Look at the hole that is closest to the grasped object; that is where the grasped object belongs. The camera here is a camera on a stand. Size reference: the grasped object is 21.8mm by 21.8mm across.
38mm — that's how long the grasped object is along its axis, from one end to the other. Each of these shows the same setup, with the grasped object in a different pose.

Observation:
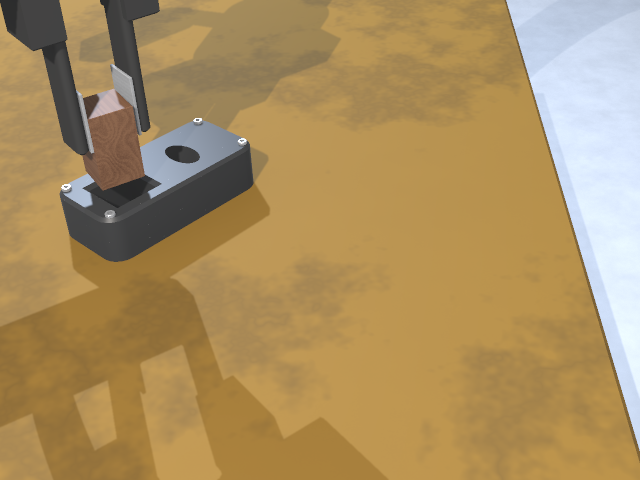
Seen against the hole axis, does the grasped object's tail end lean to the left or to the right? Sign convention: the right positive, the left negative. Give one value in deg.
0
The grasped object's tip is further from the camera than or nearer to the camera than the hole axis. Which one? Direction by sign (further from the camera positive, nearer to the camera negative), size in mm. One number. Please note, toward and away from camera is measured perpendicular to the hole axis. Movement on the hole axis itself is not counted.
3.2
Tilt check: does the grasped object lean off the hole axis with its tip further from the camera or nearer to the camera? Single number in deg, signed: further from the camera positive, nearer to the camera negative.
0
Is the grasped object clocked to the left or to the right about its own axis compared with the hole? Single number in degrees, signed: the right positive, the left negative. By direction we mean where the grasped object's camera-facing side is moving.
-14
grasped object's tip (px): [115, 173]

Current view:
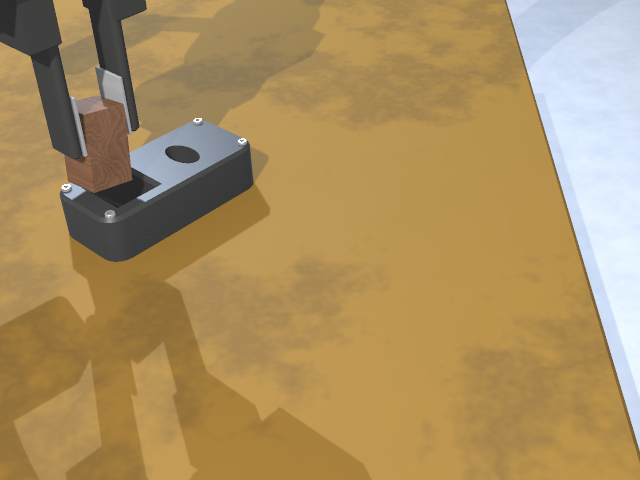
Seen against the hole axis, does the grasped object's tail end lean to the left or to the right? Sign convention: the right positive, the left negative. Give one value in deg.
4
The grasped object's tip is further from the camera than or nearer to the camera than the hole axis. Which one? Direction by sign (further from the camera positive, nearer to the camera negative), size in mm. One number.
-0.4
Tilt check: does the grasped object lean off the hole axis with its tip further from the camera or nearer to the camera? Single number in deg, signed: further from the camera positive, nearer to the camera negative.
-10
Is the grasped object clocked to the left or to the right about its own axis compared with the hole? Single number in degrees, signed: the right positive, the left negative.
0
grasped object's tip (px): [100, 181]

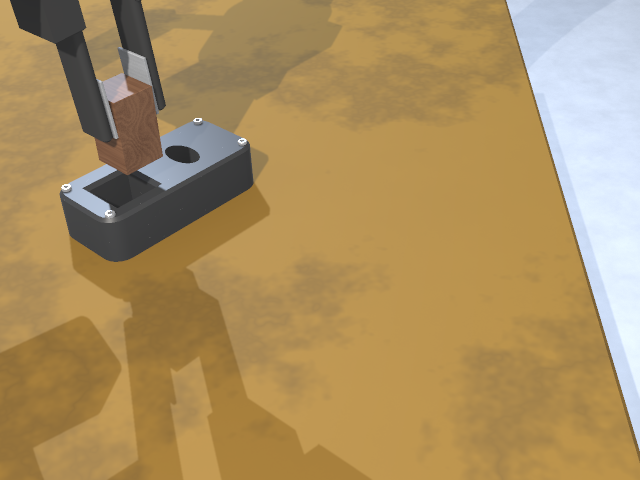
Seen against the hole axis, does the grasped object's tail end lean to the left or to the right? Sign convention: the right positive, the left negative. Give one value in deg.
0
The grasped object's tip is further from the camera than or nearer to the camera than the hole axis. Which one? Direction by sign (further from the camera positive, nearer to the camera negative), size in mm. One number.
3.8
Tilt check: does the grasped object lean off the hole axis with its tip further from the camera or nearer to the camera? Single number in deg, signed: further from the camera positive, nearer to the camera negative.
0
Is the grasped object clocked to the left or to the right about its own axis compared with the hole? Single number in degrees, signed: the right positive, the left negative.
1
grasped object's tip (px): [131, 158]
